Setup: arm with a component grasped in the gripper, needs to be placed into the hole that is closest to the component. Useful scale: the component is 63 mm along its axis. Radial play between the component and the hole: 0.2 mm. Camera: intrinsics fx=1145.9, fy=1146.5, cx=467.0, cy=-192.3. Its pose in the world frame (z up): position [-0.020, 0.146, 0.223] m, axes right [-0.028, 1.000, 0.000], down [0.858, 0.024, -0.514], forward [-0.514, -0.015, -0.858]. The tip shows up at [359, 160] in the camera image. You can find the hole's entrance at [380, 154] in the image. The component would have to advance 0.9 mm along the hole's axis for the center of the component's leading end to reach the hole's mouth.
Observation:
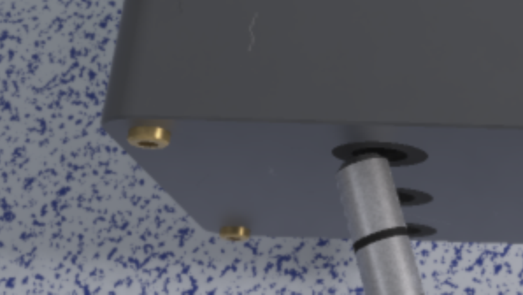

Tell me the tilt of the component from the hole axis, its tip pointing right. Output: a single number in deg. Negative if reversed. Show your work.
Tip at [359, 160]
10 mm back along its center line: [382, 245]
If it were straight, that would be at [352, 250]
The difference has a component of 28.9 px right
At about 8.83 px/mm, that's 28.9 / 8.83 = 3.3 mm
Its rear end leans asin(3.3 / 10) = 19° that way, so its tip points left
Answer: -19

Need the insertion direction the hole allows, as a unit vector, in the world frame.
[-1.00, 0.00, 0.00]

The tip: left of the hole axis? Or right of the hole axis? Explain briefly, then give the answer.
Tip at [359, 160], hole at [380, 154]
Gap along the axis ≈ 0.9 mm
Pushed straight in, it lands at [360, 153]
Its miss has a component of 20.1 px left
Scale that way ≈ 8.47 px/mm
Offset = 20.1 / 8.47 = 2.4 mm
Answer: left

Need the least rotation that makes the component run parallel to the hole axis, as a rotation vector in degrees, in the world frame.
[0, 0, -19]

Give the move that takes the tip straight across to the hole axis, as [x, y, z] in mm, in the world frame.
[0.0, 2.3, -0.3]

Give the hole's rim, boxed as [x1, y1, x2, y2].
[351, 147, 408, 161]

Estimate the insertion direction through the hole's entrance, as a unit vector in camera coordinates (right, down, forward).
[0.03, -0.86, 0.51]

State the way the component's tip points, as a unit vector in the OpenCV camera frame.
[-0.30, -0.81, 0.50]

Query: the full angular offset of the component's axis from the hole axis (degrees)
19
